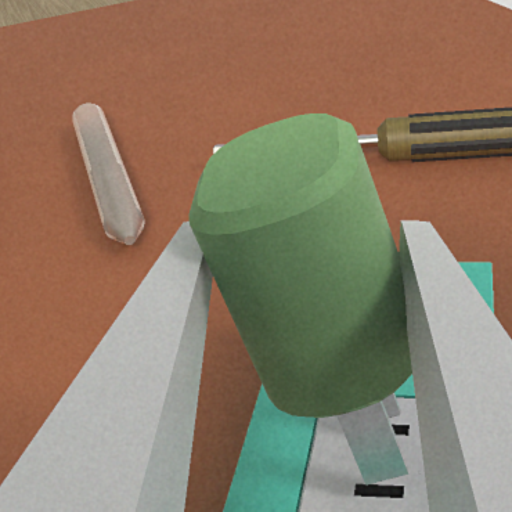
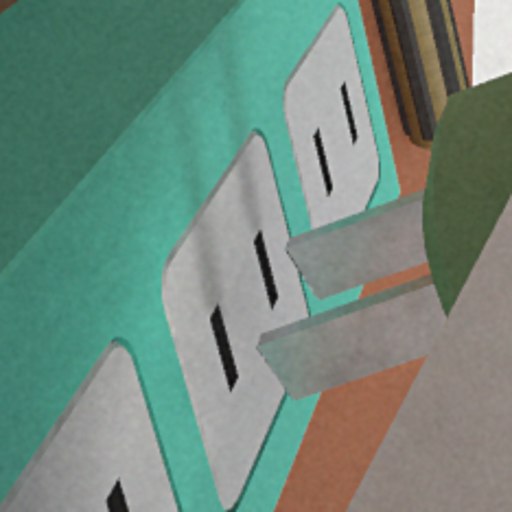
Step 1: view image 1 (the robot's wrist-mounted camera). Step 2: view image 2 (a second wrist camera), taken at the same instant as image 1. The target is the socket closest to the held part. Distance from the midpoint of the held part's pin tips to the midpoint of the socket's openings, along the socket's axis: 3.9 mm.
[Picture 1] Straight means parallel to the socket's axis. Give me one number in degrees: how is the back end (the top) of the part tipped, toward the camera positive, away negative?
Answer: -2°

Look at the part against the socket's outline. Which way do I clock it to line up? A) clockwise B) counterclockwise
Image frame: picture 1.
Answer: A

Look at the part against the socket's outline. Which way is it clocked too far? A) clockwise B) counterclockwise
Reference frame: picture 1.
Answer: B

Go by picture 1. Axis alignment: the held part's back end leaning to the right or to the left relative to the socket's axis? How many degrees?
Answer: left, 13°

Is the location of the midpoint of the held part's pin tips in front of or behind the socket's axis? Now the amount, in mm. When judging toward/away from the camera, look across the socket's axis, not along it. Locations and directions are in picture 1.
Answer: in front, 2 mm

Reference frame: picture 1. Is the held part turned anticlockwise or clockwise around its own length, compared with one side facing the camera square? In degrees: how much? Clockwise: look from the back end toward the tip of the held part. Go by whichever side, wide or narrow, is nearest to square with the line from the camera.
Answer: clockwise, 11°
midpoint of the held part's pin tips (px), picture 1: (384, 446)
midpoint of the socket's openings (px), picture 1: (382, 458)
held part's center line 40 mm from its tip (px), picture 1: (293, 219)
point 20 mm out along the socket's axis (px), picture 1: (373, 353)
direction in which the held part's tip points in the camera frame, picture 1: [0.33, 0.86, 0.40]
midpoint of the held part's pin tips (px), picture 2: (287, 317)
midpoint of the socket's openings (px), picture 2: (246, 307)
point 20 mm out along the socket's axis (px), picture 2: (473, 279)
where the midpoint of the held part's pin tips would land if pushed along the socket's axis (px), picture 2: (242, 322)
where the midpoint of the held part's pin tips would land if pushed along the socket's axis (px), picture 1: (386, 466)
